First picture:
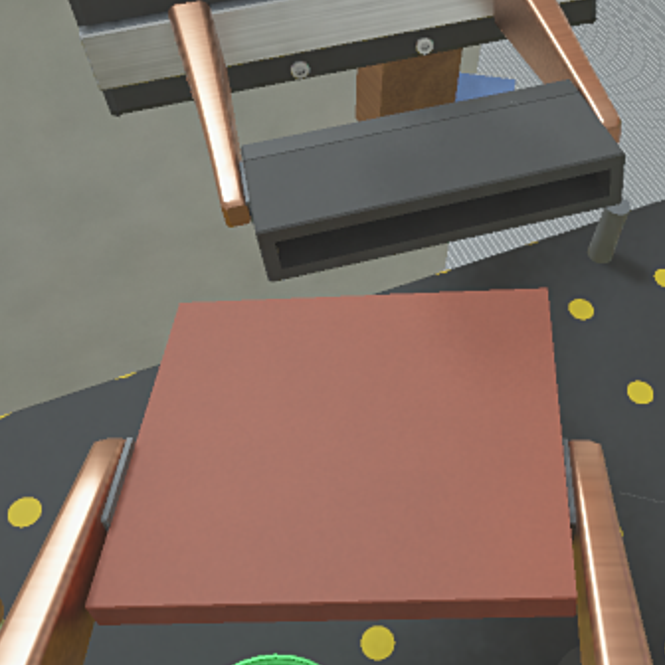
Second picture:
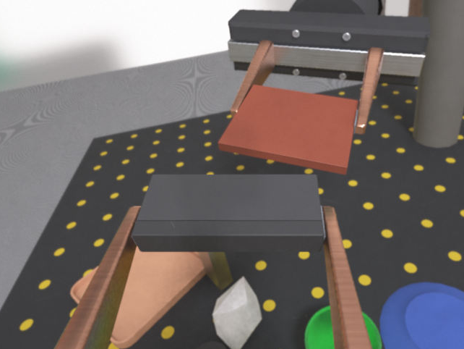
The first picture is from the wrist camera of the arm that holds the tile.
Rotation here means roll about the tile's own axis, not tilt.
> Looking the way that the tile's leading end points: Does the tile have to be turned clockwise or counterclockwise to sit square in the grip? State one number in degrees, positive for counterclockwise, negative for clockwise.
-3
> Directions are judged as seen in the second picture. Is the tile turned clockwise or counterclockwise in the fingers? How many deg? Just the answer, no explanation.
clockwise, 3°
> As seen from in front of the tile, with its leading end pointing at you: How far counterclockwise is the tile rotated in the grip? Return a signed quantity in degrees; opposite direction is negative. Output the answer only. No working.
-3
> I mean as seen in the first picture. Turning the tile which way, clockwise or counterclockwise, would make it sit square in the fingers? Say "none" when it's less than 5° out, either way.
none
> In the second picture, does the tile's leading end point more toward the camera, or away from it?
toward
